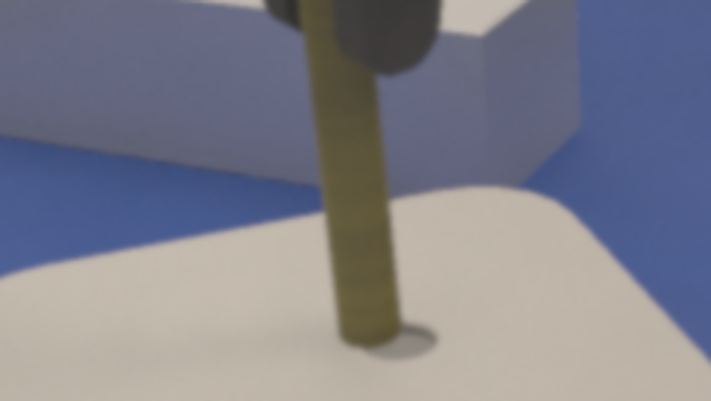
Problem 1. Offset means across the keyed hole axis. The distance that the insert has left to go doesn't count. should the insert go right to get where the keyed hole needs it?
yes
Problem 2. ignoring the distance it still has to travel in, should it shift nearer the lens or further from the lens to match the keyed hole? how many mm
nearer the lens, 1.9 mm
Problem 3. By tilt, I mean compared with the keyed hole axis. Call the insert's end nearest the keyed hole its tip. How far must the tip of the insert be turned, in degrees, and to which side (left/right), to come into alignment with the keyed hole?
2 degrees, left
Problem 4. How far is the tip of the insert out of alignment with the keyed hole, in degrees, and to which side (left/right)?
2 degrees, right
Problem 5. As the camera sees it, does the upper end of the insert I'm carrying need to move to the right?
Yes
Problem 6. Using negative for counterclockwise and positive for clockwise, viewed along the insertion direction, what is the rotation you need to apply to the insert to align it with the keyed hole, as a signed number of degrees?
+23°
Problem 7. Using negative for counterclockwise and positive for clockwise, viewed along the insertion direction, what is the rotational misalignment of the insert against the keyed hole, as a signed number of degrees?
-23°
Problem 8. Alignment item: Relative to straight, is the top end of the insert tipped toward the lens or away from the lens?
The top end is tipped 8° toward the lens.
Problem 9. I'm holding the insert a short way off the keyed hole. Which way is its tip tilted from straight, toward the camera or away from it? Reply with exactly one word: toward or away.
away
